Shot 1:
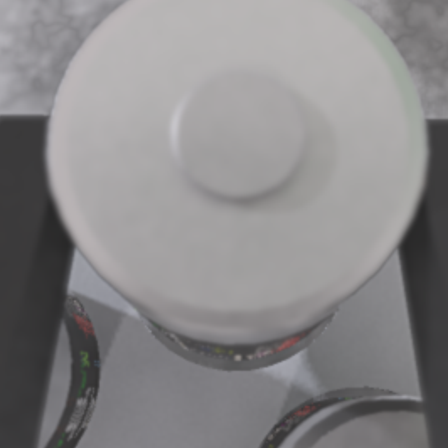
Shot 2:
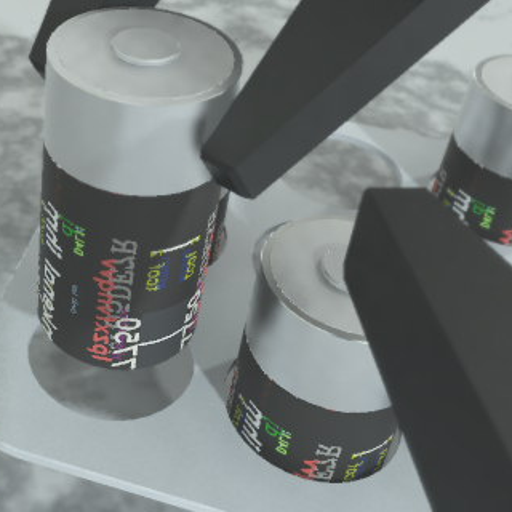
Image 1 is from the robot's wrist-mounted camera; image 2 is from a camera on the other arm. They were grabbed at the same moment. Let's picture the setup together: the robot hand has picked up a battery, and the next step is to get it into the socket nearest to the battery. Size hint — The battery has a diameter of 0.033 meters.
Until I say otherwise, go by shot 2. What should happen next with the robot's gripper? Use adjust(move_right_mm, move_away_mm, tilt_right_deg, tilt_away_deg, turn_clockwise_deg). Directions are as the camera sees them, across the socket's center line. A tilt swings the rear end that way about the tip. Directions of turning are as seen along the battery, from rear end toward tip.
adjust(-0.2, -0.2, 0, 0, 0)
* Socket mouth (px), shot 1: (238, 251)
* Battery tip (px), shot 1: (238, 241)
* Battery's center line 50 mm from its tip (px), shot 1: (239, 164)
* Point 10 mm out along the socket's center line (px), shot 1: (238, 241)
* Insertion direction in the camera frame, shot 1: [-0.06, 0.32, 0.94]
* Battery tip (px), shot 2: (116, 308)
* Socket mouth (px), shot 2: (111, 350)
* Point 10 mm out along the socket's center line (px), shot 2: (115, 317)
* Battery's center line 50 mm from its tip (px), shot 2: (139, 105)
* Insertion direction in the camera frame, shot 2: [-0.06, 0.82, 0.57]
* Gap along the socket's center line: 12.7 mm
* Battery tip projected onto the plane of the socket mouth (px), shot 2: (112, 349)
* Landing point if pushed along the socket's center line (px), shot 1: (237, 253)
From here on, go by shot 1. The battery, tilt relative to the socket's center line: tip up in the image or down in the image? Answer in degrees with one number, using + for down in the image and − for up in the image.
0.0
